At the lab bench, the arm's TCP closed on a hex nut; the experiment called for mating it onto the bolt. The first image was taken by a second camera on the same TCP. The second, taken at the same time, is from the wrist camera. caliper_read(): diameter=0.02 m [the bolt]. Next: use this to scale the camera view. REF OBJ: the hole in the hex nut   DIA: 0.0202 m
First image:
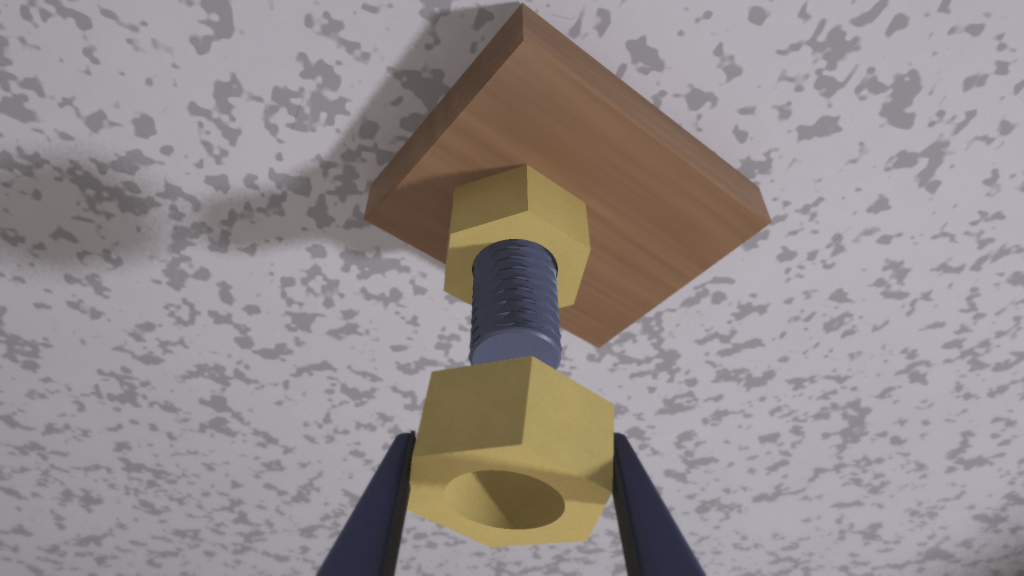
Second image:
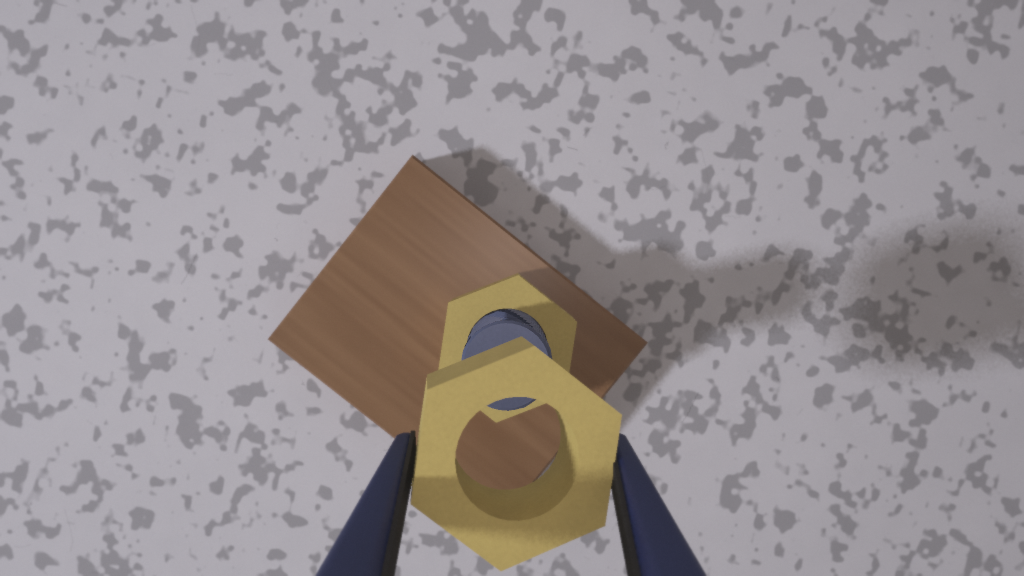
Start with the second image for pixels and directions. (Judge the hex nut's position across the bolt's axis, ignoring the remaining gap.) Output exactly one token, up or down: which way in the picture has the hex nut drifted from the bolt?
down
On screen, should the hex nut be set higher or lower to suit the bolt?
higher
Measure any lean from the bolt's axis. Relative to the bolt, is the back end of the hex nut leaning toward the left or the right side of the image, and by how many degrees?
Toward the right side, 6 degrees
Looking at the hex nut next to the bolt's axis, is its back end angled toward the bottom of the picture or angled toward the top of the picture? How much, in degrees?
Up, 1°
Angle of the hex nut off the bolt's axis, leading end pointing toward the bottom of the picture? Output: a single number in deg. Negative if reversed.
1
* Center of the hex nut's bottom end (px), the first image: [515, 415]
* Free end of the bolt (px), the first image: [515, 360]
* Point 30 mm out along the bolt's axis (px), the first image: [516, 489]
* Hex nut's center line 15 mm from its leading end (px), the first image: [505, 490]
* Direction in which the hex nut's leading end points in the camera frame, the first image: [0.11, -0.73, 0.68]
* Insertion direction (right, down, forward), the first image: [0.00, -0.72, 0.70]
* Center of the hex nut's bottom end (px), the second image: [506, 435]
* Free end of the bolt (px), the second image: [506, 366]
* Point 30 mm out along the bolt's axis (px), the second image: [505, 392]
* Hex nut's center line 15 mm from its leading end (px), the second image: [516, 455]
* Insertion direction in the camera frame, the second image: [0.00, -0.05, 1.00]
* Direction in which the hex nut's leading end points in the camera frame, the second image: [-0.11, -0.03, 0.99]
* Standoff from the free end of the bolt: 20.5 mm
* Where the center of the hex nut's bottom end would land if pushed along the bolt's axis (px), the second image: [507, 411]
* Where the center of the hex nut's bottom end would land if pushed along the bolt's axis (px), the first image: [515, 330]
